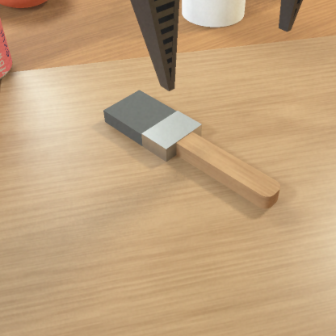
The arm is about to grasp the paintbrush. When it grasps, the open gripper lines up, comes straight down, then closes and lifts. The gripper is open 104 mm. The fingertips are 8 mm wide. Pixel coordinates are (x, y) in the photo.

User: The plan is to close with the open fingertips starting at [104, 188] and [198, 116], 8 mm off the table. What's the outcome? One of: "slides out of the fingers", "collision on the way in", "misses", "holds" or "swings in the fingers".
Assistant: holds
